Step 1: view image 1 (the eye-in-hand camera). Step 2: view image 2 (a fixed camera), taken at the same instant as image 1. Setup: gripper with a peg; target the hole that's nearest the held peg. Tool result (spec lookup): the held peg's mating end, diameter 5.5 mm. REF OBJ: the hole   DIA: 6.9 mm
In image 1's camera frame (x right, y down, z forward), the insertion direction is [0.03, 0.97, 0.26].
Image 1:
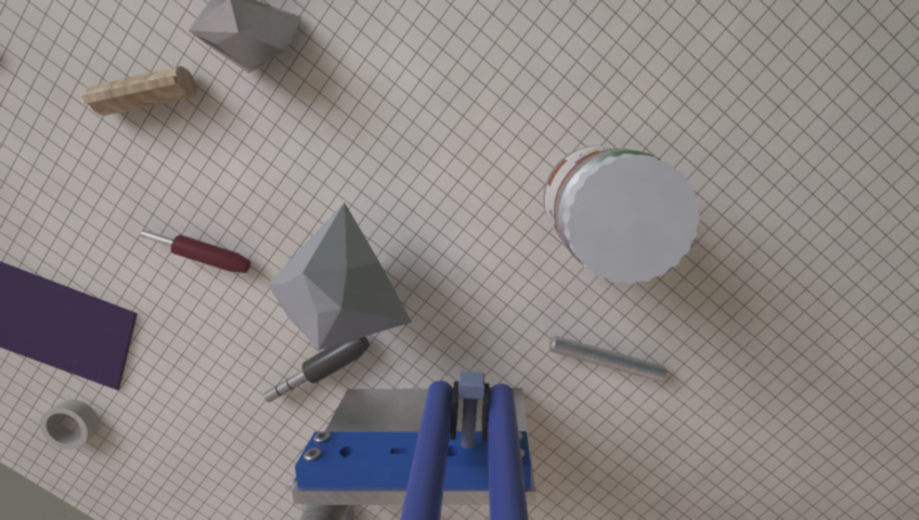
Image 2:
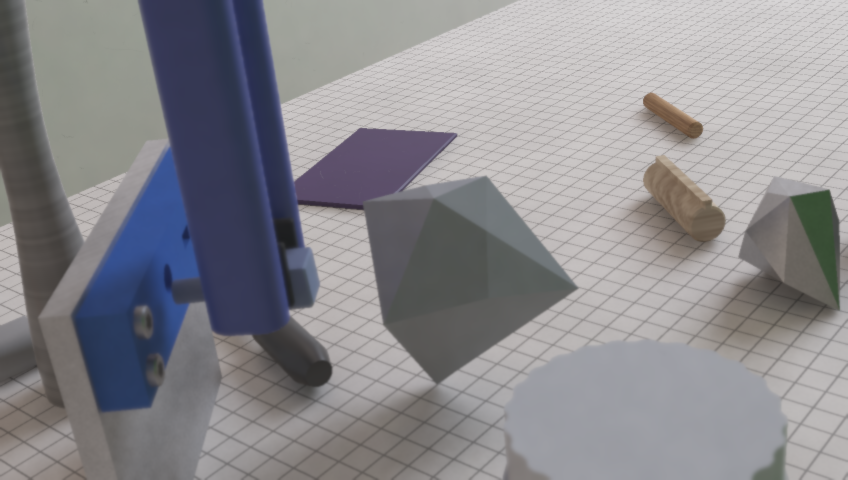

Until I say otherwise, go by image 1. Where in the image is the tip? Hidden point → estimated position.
(467, 444)
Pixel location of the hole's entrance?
(451, 450)
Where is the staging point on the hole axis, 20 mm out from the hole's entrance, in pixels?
(450, 407)
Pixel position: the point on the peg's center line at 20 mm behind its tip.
(470, 401)
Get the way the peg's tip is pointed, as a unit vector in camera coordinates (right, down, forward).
[-0.05, 0.95, 0.32]
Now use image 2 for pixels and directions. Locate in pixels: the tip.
(176, 292)
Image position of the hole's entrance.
(168, 278)
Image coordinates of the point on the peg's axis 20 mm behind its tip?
(264, 282)
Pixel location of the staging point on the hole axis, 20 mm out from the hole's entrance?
(256, 270)
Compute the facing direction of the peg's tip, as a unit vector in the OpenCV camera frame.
[-0.98, 0.12, 0.14]
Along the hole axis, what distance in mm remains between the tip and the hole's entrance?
3.1 mm
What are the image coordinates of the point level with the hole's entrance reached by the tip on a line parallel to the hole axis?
(162, 293)
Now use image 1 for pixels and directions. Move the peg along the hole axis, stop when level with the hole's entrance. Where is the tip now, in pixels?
(467, 450)
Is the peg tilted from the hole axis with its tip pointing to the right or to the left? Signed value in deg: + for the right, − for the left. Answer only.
-5
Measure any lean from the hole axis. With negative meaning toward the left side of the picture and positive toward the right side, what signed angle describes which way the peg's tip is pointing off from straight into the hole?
-5°
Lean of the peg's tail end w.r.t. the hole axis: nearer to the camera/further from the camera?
Nearer
